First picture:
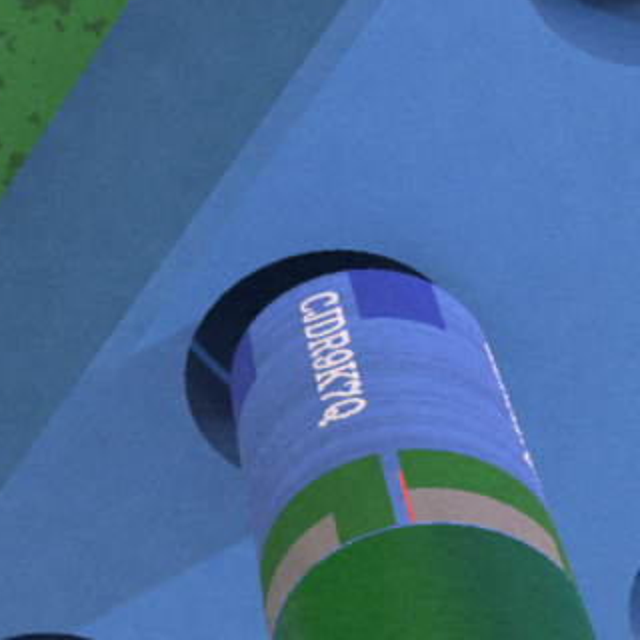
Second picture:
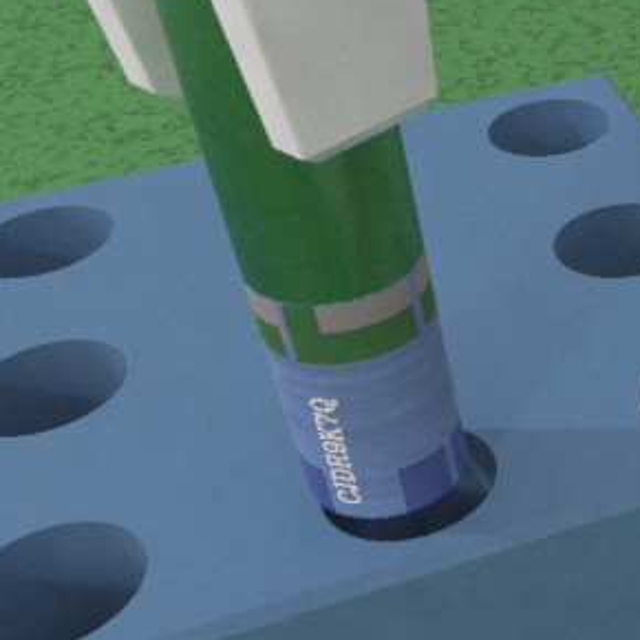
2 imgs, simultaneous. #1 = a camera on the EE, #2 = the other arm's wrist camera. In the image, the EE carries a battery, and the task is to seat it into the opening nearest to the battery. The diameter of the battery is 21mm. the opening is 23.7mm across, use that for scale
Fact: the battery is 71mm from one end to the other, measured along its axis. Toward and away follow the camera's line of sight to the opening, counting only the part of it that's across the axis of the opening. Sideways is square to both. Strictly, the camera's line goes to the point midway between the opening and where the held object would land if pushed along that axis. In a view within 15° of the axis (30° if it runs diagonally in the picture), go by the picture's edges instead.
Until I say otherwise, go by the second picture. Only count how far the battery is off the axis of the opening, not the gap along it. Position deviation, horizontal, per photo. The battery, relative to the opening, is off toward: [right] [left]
Left
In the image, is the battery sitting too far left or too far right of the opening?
Left
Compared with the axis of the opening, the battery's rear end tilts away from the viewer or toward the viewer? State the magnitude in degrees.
toward, 1 degree
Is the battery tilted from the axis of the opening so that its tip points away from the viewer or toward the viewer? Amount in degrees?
away, 1 degree
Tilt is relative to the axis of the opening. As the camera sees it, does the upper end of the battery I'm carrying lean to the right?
Yes
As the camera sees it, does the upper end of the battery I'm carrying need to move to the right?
No
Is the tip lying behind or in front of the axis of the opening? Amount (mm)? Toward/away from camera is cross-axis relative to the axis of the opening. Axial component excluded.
behind, 1.3 mm
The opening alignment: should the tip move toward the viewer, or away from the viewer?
toward
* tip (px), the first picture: (359, 376)
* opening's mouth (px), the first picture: (327, 373)
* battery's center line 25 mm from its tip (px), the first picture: (408, 568)
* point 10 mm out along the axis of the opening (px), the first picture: (347, 440)
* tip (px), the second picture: (388, 466)
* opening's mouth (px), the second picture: (409, 480)
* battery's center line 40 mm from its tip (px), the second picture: (320, 206)
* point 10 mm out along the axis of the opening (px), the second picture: (392, 423)
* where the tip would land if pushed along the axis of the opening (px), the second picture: (392, 478)
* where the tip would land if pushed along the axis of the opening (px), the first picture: (354, 362)
